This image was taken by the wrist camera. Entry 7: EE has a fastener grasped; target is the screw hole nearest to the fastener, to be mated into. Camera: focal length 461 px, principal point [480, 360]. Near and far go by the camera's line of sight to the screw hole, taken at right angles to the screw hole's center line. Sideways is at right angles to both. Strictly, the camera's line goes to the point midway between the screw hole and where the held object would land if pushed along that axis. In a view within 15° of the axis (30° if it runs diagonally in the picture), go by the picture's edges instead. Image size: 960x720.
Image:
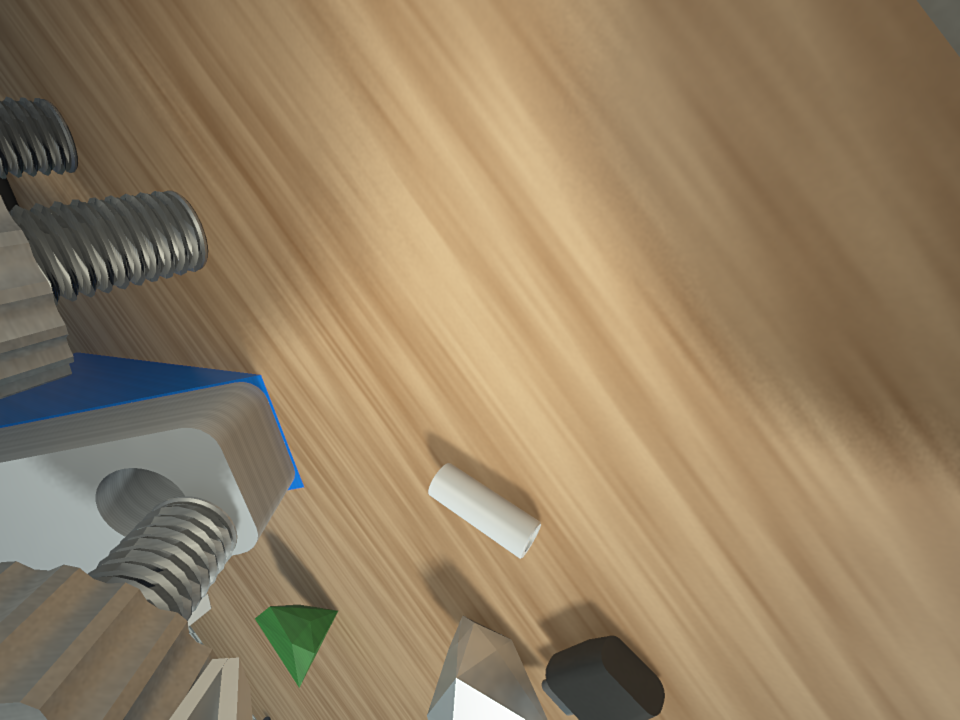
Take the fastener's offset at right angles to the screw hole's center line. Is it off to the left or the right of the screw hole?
right
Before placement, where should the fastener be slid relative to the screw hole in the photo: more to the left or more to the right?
It should be slid more to the left.
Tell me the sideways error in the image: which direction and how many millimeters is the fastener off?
Right, 11.9 mm
